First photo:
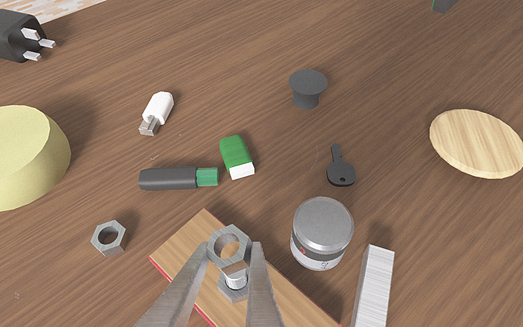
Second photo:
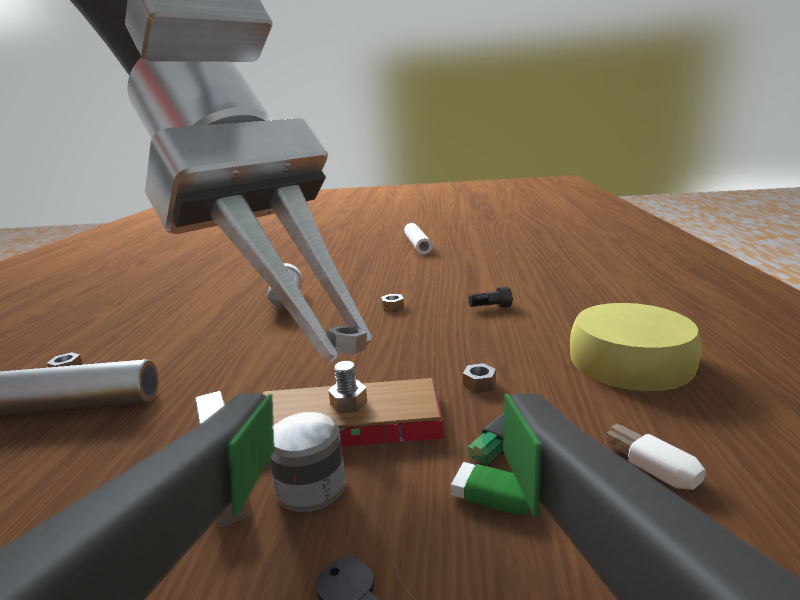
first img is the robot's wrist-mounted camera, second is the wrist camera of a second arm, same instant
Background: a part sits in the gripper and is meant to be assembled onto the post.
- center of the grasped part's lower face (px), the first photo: (233, 253)
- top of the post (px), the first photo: (234, 268)
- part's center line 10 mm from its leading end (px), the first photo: (226, 245)
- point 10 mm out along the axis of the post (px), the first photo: (233, 261)
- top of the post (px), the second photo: (344, 365)
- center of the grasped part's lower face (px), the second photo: (346, 348)
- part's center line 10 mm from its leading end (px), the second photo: (347, 331)
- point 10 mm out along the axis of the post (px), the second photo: (342, 349)
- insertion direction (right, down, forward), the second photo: [0.07, 0.93, 0.35]
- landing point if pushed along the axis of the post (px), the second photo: (348, 367)
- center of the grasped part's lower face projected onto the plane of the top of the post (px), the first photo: (234, 262)
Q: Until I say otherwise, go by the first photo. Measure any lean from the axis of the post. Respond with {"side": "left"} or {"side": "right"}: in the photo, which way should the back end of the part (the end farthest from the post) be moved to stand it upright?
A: {"side": "right"}
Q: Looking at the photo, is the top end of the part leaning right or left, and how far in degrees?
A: Left, 13°
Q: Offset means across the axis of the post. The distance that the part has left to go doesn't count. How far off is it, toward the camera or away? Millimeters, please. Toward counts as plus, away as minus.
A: -3 mm
